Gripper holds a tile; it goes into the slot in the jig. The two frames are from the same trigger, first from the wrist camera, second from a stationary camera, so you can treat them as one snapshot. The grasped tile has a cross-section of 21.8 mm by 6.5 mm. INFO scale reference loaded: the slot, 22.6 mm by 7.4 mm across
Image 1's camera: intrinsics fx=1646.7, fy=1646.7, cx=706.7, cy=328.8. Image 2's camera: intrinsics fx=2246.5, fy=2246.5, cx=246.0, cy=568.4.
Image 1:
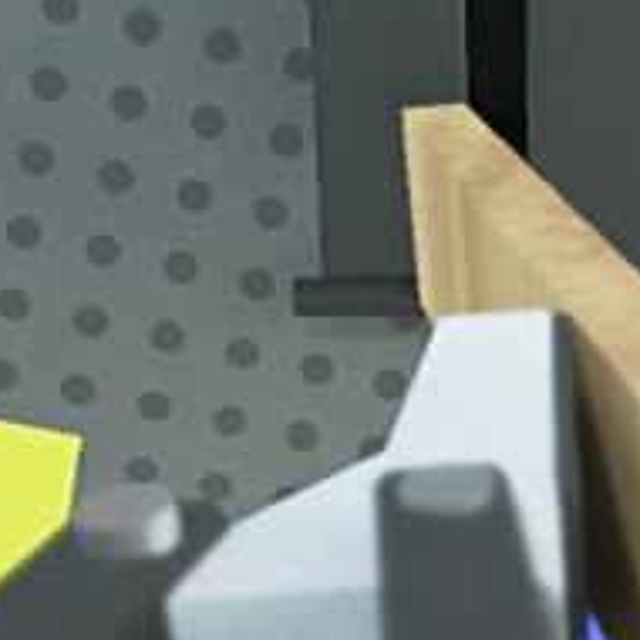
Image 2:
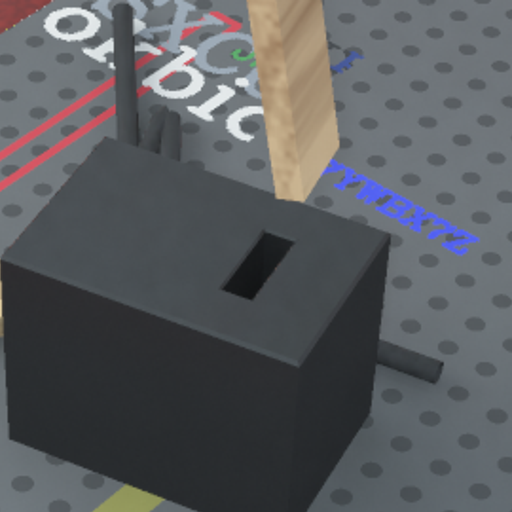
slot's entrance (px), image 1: (497, 81)
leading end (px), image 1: (441, 204)
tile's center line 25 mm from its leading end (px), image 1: (483, 261)
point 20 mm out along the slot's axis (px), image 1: (496, 110)
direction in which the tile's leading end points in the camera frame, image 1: [-0.31, -0.29, 0.91]
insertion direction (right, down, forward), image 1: [-0.12, -0.30, 0.95]
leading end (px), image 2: (308, 172)
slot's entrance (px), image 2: (258, 263)
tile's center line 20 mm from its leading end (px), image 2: (297, 94)
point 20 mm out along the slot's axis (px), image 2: (262, 193)
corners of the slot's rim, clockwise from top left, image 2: (265, 229), (294, 239), (251, 298), (221, 288)
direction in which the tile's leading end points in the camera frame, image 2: [0.13, 0.72, 0.68]
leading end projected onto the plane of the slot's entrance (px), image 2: (302, 245)
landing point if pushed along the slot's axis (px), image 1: (447, 165)

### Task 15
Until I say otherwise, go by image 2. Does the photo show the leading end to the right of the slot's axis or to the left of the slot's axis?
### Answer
right

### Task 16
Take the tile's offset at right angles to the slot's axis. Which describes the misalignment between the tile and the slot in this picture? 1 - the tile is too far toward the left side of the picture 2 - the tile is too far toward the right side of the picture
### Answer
2

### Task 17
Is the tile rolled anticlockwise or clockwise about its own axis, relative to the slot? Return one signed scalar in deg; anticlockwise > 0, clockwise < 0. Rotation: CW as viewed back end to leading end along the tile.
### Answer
4

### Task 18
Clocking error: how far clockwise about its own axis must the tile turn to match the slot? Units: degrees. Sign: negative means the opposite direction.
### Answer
4

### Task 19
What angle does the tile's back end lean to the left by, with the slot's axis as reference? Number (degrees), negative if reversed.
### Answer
10

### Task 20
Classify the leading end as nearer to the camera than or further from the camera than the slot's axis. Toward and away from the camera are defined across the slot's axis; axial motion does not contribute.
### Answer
further

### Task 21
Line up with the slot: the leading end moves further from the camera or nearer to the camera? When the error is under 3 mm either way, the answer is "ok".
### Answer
nearer

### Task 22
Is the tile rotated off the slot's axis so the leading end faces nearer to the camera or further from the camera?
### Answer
nearer

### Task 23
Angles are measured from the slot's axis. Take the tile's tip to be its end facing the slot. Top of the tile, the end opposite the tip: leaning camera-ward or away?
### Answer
Away

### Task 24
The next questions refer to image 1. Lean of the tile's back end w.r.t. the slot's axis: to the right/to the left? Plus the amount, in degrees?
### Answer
right, 11°
